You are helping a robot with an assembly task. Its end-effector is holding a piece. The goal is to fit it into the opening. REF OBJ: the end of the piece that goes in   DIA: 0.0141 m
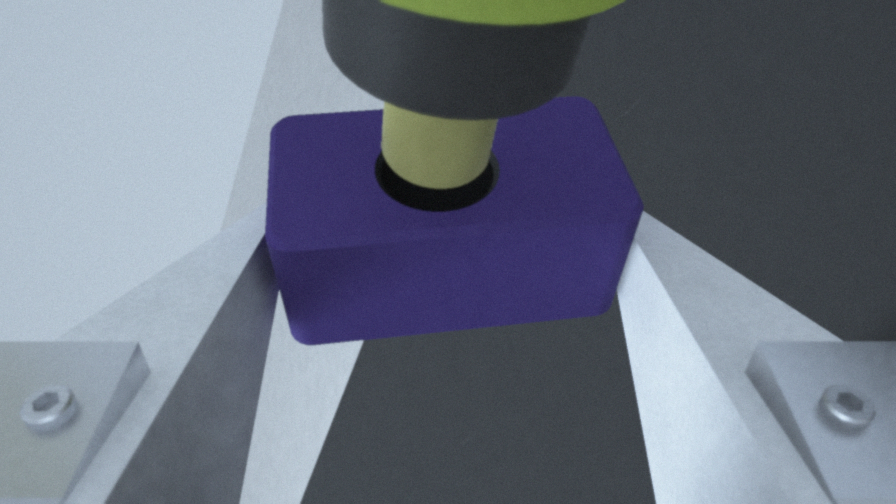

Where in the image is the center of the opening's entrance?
(437, 167)
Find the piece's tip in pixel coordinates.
(435, 151)
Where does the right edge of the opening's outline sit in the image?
(494, 168)
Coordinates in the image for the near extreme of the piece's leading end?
(434, 188)
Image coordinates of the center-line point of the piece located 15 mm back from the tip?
(449, 53)
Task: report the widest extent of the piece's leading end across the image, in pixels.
102
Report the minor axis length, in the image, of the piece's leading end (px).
69
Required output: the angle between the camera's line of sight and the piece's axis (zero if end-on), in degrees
48
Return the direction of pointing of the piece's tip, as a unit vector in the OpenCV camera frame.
[-0.12, 0.63, 0.77]
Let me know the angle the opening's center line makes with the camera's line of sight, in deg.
49
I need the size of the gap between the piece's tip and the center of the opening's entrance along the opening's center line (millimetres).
5.2
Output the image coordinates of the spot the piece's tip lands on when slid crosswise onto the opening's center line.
(437, 138)
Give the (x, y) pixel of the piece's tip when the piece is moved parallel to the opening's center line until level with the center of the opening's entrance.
(434, 181)
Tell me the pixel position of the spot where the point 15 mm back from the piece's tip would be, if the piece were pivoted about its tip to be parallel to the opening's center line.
(436, 49)
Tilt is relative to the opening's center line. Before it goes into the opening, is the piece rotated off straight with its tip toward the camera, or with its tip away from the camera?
It's rotated with its tip away from the camera.
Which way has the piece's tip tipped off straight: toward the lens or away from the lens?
Away from the lens, by 2°.
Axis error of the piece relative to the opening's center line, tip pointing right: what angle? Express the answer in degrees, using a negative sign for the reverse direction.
-6
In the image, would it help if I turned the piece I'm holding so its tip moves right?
Yes
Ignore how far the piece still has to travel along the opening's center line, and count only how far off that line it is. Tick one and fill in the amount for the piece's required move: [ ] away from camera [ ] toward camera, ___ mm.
Away from camera, 2.8 mm
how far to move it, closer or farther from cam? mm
farther, 2.8 mm
